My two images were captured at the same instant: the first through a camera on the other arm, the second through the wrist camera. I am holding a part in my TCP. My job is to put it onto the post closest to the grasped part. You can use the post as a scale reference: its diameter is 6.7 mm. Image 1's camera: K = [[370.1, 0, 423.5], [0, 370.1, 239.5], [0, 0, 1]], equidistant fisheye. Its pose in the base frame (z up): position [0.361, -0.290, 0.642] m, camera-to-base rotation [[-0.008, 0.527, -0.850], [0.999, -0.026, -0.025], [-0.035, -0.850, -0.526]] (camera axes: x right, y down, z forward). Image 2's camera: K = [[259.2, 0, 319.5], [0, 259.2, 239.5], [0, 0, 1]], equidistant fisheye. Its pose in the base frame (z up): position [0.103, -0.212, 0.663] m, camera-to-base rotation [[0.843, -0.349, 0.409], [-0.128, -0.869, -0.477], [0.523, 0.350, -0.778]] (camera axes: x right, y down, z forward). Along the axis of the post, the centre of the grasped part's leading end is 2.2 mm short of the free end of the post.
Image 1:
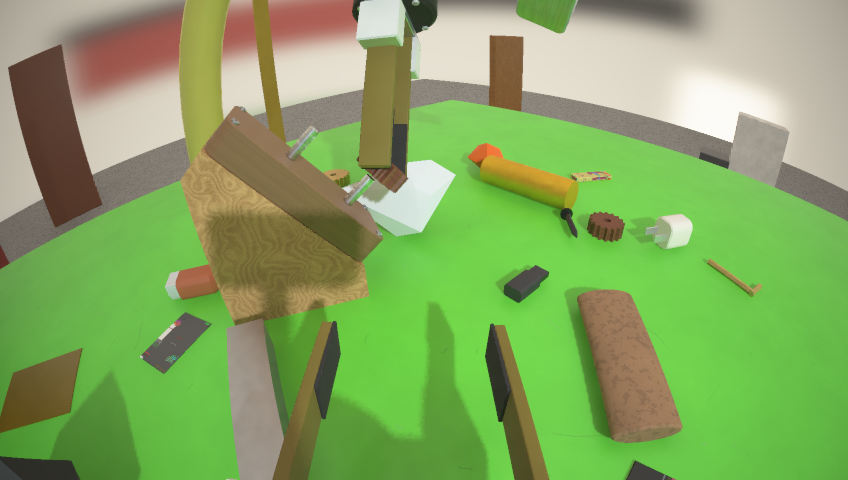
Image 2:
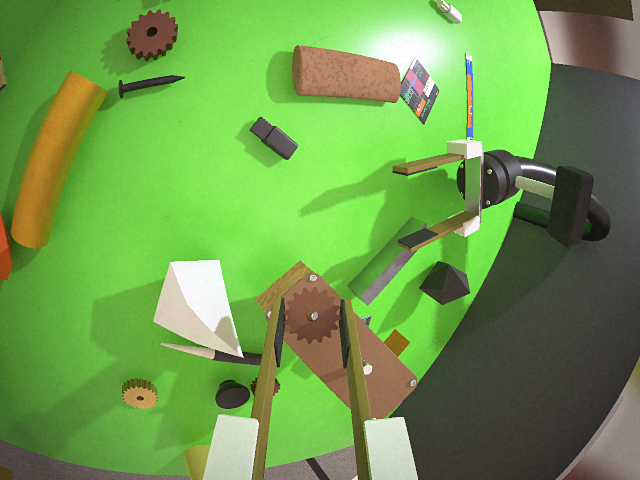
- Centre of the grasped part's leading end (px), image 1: (375, 176)
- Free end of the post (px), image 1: (371, 176)
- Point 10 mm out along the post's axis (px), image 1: (382, 165)
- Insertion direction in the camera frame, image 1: [-0.70, 0.71, 0.12]
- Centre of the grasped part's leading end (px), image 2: (312, 315)
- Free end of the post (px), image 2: (317, 316)
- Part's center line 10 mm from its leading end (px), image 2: (312, 315)
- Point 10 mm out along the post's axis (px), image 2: (317, 316)
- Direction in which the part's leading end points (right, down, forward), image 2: [-0.03, 0.27, 0.96]
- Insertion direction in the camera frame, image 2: [-0.01, 0.30, 0.95]
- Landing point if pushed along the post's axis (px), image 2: (312, 315)
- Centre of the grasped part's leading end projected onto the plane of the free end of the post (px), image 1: (373, 178)

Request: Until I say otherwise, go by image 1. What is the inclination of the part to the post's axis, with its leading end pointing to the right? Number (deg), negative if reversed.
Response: 2

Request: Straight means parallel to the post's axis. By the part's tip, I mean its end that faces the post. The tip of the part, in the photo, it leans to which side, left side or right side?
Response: right

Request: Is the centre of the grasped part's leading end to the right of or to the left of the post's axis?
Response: Right

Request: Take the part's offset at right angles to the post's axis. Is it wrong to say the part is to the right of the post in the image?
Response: No

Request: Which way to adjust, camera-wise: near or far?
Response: Near.

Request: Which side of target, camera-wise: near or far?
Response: Far.

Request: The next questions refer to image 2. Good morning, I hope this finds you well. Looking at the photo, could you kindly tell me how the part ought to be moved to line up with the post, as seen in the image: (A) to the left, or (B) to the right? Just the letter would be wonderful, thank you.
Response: B

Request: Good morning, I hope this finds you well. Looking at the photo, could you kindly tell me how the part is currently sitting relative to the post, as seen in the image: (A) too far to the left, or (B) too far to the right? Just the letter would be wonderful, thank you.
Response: A

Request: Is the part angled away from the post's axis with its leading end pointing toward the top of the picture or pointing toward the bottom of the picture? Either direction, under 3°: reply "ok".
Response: ok

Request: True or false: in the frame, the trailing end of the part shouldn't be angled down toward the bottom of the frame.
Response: True
